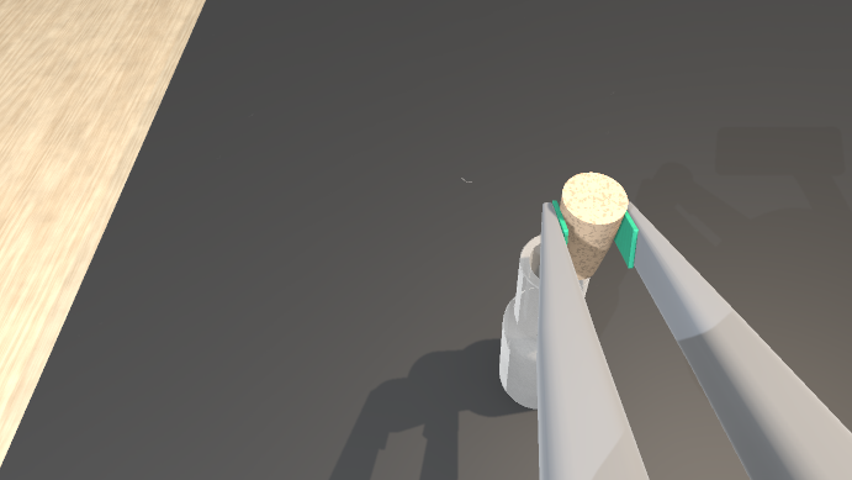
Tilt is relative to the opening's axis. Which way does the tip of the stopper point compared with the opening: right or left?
Left
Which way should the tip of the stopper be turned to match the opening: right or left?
Right
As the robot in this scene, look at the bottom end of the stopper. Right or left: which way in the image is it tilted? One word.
left
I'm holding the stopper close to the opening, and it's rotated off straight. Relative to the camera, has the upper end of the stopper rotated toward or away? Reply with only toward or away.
toward
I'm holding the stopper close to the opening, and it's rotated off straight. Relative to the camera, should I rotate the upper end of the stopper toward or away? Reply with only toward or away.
away
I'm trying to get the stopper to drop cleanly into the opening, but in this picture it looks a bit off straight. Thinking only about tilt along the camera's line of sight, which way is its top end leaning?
Toward the camera
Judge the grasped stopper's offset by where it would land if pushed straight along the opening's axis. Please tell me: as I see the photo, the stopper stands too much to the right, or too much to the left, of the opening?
Too much to the right
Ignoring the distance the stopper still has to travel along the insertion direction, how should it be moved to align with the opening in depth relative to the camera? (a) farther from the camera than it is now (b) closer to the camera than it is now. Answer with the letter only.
a
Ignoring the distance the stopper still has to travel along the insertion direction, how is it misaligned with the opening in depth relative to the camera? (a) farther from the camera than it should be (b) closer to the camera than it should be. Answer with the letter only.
b
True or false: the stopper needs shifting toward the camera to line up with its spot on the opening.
False
